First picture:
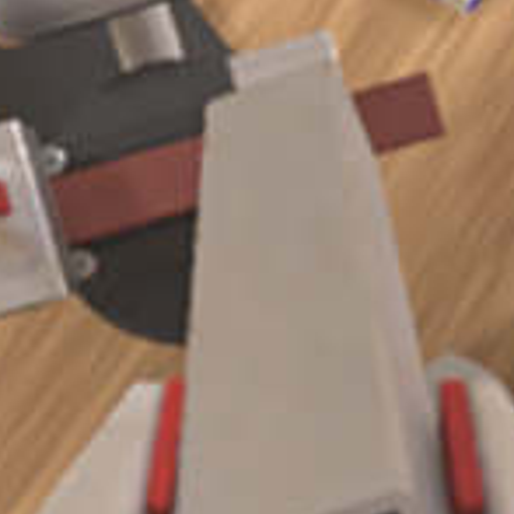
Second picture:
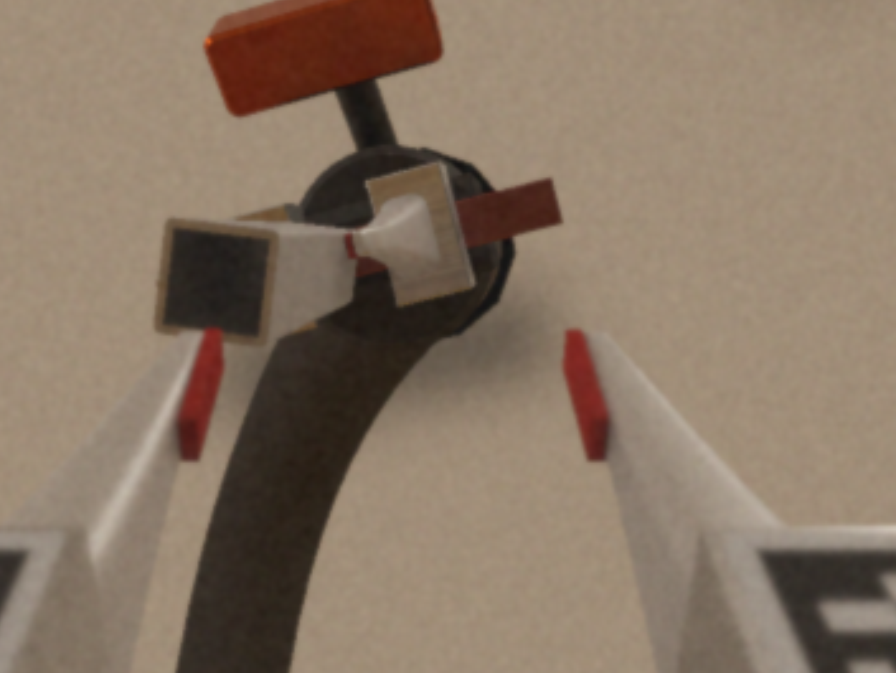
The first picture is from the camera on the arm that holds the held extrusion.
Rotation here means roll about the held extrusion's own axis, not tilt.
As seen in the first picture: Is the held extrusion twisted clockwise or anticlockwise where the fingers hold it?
Anticlockwise
